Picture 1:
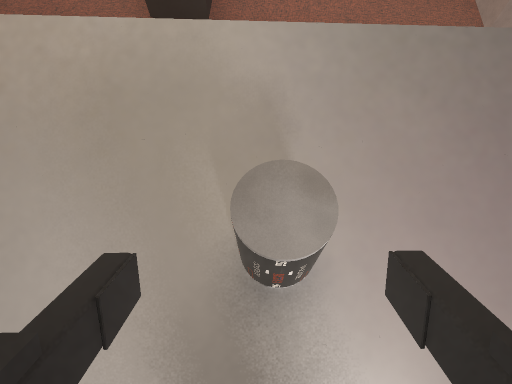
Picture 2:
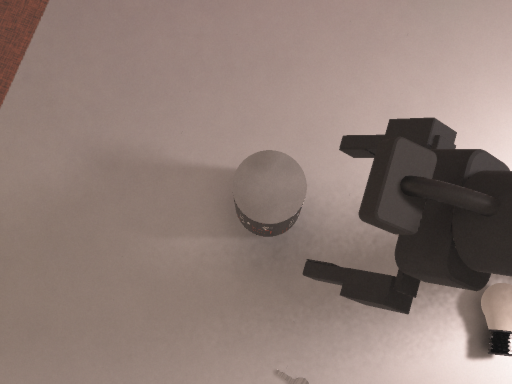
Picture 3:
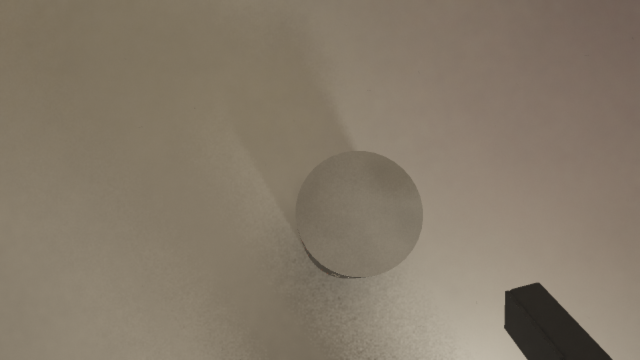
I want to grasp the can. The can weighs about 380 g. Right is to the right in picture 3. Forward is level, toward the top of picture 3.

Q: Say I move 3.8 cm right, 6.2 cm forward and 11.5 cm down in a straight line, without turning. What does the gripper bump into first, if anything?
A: The can
